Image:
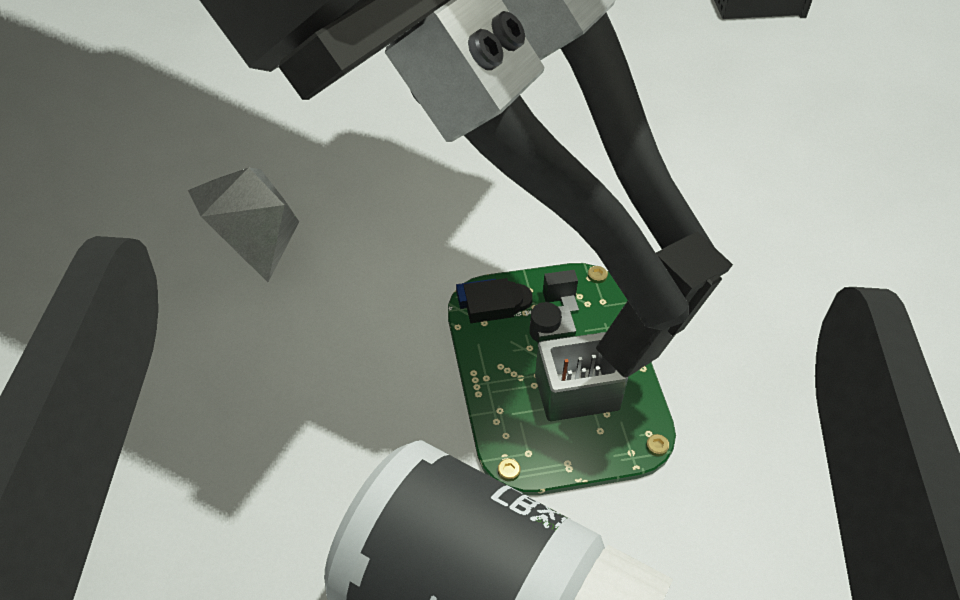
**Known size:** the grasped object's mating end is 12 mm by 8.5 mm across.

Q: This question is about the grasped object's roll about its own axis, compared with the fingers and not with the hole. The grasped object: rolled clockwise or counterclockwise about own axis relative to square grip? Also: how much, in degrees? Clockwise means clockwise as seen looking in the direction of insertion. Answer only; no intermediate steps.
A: 20 degrees clockwise

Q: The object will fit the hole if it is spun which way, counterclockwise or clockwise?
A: clockwise

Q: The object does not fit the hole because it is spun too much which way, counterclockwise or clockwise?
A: counterclockwise

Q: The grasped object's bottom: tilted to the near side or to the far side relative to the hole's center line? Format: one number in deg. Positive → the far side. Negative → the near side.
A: -10

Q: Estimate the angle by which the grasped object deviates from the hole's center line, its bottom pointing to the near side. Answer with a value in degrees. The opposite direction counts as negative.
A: 10

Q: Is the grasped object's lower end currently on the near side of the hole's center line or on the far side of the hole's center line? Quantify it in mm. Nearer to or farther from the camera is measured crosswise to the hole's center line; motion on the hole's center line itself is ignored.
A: 3.9 mm to the near side

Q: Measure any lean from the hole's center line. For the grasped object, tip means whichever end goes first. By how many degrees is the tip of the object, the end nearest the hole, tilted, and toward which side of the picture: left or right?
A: 16° to the left

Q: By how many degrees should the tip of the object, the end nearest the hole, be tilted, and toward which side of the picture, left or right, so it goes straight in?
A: 16° to the right

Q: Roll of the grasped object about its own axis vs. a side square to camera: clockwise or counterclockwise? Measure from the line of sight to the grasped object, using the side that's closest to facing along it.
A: clockwise

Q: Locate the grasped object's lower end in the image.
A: (627, 352)

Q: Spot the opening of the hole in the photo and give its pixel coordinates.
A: (582, 360)

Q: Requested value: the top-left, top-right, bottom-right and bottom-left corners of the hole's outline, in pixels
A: (549, 347), (605, 339), (616, 372), (559, 381)

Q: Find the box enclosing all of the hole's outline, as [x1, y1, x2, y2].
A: [549, 339, 616, 381]

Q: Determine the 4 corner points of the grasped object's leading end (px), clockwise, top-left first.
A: (593, 348), (630, 327), (660, 357), (624, 380)

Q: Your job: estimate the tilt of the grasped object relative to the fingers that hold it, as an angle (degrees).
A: 60

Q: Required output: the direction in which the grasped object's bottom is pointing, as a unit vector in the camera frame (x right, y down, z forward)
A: [-0.33, 0.65, 0.68]

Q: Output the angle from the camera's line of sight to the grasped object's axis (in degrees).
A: 49

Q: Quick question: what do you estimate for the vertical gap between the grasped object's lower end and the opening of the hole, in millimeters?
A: 11.2

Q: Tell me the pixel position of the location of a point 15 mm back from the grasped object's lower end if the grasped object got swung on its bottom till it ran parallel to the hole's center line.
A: (638, 305)

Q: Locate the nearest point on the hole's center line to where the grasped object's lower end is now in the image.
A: (588, 328)

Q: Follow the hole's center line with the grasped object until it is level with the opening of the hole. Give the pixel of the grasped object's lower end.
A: (619, 384)

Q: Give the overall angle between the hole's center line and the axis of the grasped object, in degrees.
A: 19
